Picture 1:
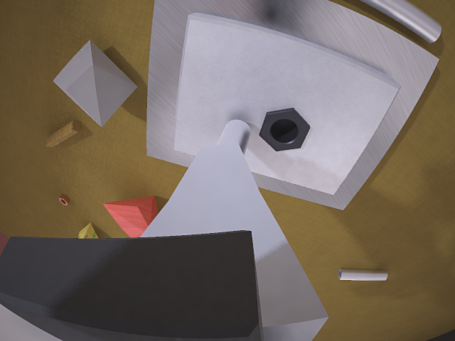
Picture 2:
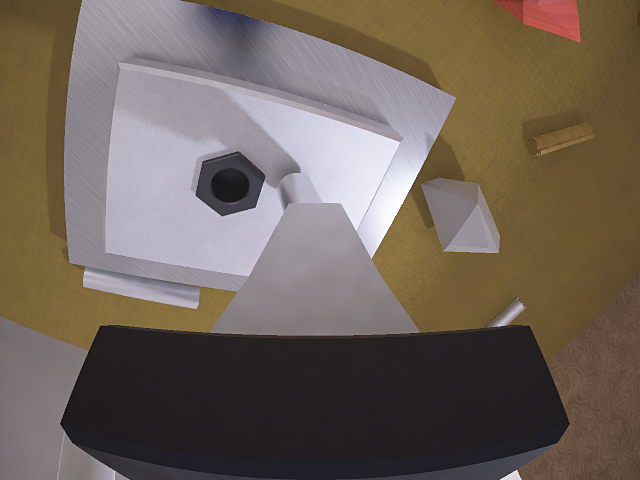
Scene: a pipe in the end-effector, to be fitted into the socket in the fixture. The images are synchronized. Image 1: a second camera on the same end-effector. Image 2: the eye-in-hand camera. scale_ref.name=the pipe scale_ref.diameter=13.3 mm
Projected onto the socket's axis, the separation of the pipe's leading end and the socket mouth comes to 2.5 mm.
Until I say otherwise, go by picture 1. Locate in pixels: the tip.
[237, 131]

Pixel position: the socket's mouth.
[284, 132]

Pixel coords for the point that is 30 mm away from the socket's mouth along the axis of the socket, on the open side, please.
[284, 171]

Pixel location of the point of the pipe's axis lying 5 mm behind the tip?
[235, 136]

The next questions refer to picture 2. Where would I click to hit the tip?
[295, 189]

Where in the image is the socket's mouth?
[229, 186]

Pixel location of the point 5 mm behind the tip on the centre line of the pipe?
[298, 196]

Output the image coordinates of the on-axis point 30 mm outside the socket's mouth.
[229, 237]

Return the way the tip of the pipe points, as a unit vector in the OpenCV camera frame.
[-0.25, -0.59, 0.77]

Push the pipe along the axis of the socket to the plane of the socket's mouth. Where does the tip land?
[294, 186]

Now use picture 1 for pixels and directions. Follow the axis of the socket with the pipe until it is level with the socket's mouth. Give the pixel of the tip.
[238, 128]

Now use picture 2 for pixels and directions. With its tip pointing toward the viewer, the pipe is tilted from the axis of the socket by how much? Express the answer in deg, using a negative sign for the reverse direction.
0

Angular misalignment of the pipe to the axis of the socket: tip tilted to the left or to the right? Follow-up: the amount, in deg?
Left, 3°

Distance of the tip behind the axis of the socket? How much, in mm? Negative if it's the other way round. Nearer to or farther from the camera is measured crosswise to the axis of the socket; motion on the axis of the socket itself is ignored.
3.5

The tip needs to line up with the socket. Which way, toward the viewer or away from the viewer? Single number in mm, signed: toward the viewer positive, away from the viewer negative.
3.5
